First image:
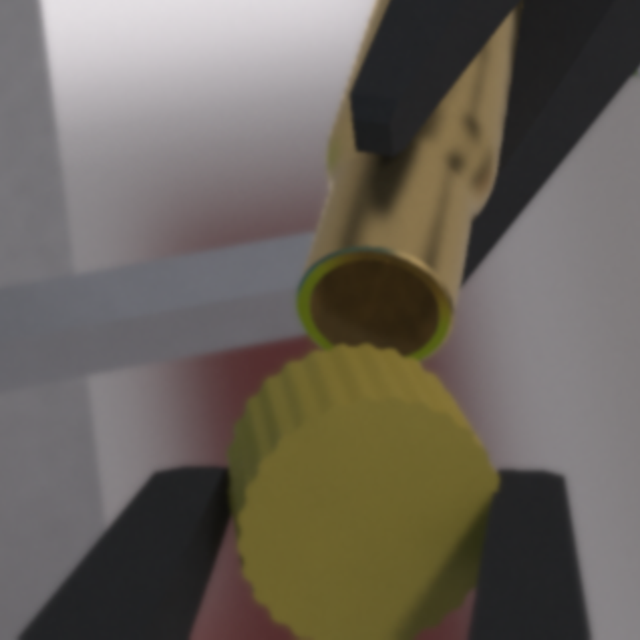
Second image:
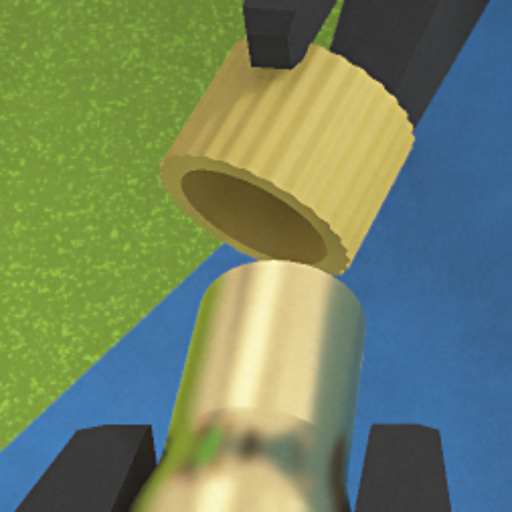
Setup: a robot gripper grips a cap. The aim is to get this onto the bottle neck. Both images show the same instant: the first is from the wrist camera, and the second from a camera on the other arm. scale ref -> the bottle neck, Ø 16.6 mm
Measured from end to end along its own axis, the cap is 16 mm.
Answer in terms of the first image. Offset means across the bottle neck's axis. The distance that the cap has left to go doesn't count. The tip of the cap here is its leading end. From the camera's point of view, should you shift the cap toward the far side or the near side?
The near side

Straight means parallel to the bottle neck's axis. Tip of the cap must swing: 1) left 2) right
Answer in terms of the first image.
2

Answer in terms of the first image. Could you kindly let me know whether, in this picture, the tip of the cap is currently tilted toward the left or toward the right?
The tip is tilted toward the left.

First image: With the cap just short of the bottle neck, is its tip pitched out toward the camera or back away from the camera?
Back away from the camera
